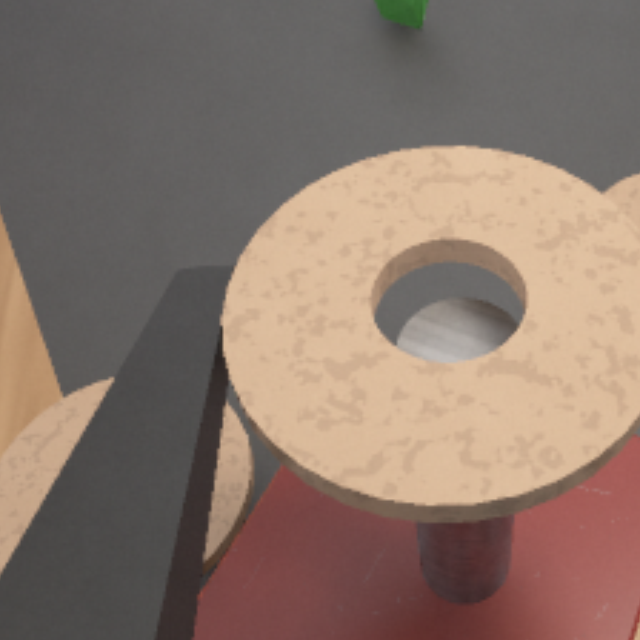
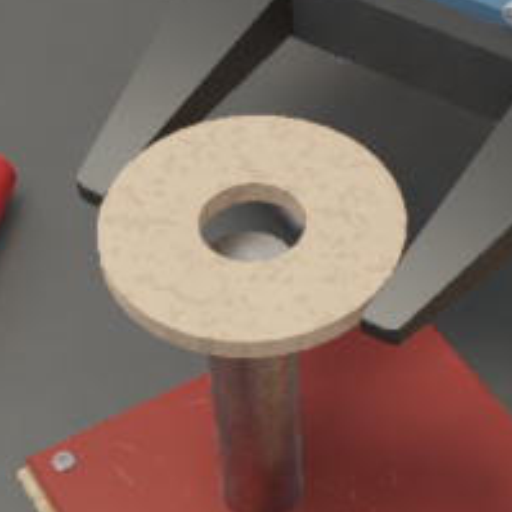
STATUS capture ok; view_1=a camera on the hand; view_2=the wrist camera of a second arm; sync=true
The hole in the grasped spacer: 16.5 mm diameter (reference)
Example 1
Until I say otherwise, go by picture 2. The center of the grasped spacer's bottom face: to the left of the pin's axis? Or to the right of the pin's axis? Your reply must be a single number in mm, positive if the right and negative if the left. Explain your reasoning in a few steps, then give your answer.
Lower end at (253,239), pin at (246,266)
Gap along the axis ≈ 6.4 mm
Pushed straight on, it lands at (255,267)
Its miss has a component of 8.0 px to the right
Scale that way ≈ 6.42 px/mm
Offset = 8.0 / 6.42 = 1.2 mm
Final answer: 1.2
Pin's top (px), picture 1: (461,349)
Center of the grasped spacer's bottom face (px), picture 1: (449,319)
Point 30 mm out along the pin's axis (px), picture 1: (458,158)
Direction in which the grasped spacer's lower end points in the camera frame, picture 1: [-0.03, 0.65, 0.76]
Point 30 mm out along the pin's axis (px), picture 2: (237,126)
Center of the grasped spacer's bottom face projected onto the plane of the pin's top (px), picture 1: (450,353)

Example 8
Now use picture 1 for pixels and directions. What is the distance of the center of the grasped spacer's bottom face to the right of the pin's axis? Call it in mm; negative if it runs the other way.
-1.2
